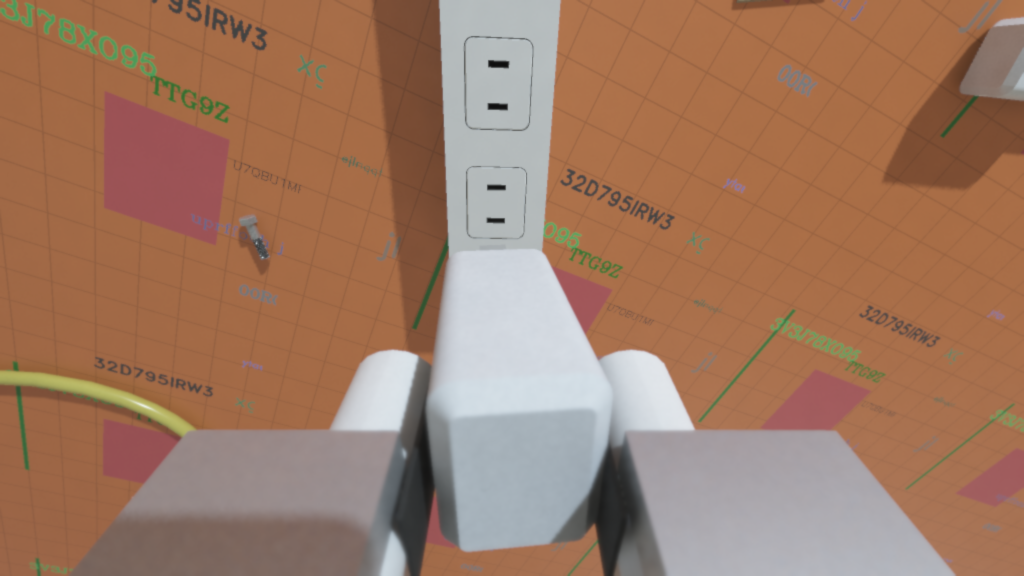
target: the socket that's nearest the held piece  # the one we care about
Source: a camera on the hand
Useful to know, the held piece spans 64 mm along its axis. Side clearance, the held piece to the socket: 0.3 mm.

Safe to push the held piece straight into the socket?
Not yet. Tilt the held piece's rear end 3° left and 3° to the far side, pivoting on its tip. Twist it 2° clockwise, as seen from its rear end. Move the held piece 1.5 mm right. Then slide it straight in.
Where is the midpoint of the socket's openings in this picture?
[496, 204]
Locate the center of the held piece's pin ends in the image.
[492, 271]
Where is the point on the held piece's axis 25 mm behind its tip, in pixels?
[499, 318]
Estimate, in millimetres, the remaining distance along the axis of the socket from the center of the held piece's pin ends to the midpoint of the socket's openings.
59.2 mm
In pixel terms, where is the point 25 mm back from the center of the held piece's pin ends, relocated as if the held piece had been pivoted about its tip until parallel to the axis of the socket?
[493, 325]
